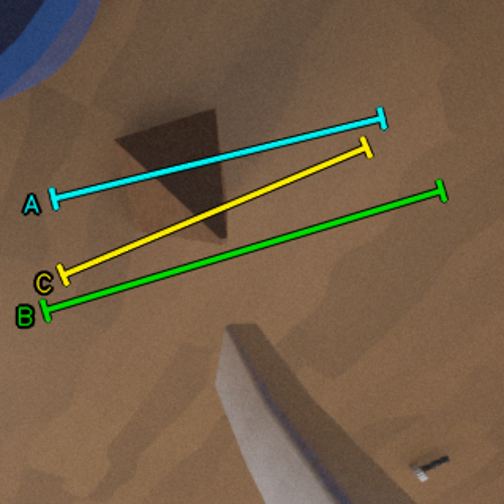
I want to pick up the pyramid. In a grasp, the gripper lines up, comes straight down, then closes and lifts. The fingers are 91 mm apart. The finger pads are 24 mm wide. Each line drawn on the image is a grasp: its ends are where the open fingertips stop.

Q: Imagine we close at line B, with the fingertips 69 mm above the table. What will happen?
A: The fingers miss it, and close on air.
